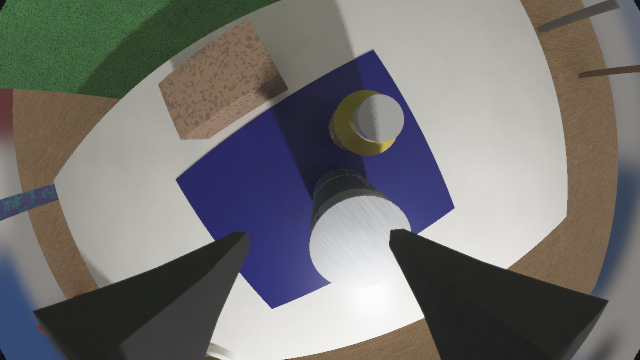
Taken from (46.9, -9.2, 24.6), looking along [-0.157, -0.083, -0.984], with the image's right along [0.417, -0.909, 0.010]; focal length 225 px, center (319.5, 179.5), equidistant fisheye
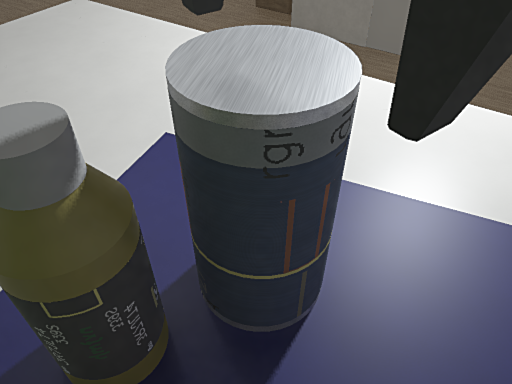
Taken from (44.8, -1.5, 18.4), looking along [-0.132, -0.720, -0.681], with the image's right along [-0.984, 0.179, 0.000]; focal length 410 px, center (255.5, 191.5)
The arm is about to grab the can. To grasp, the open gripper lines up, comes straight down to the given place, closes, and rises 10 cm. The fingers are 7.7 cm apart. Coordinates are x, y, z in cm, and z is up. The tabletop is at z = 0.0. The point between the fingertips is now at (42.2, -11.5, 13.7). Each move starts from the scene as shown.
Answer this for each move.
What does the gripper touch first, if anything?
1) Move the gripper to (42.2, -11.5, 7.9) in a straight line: The can
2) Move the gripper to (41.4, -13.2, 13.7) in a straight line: Nothing
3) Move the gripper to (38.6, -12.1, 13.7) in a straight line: Nothing
